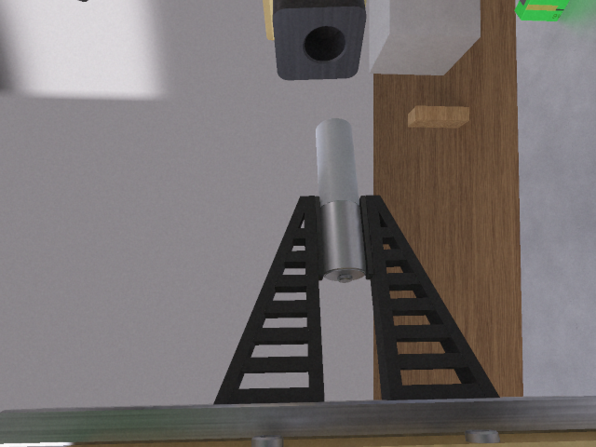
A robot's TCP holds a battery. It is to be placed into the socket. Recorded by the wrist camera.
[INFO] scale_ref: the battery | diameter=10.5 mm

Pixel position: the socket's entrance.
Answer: (325, 45)

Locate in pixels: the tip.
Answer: (333, 129)

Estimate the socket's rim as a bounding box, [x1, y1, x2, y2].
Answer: [304, 27, 345, 62]

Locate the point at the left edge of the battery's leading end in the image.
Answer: (316, 131)

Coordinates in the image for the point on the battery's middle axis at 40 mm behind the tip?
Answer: (343, 260)

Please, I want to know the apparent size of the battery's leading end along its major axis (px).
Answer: 35 px

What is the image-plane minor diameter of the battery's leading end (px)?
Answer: 22 px

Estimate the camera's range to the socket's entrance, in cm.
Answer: 13.0 cm

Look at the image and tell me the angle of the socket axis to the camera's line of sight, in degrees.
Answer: 40 deg

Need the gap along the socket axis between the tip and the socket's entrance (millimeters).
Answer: 28.9 mm

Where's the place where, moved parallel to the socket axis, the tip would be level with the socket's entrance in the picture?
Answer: (328, 57)

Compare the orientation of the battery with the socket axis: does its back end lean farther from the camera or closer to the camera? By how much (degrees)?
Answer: 0 deg

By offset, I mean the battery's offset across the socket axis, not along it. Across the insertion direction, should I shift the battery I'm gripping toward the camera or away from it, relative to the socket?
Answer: I should shift it toward the camera.

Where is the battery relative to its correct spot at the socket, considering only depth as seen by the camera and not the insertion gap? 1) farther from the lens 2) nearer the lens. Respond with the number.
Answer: 1

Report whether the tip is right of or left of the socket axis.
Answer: Right

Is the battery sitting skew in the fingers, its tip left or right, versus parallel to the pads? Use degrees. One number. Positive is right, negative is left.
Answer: 0
